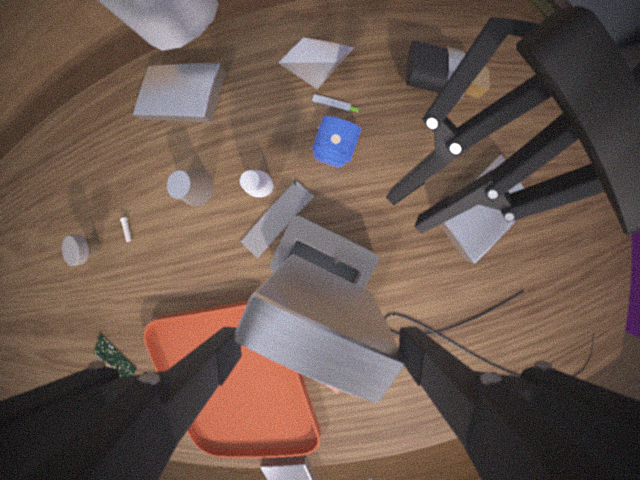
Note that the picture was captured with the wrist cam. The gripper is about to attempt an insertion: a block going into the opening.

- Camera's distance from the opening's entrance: 22.3 cm
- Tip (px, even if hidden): (326, 287)
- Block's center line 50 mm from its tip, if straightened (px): (323, 317)
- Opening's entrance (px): (322, 267)
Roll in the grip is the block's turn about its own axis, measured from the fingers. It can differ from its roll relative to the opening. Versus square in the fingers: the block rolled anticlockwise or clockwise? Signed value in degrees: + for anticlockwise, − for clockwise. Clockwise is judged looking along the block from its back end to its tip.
-26
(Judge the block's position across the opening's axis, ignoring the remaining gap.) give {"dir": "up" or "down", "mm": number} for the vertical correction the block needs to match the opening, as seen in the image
{"dir": "up", "mm": 2.5}
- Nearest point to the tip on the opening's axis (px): (319, 283)
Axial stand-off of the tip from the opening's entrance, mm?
Can't tell exactly from nearly end-on: probably 41 to 64 mm. A side view would help.
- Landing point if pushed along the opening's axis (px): (327, 270)
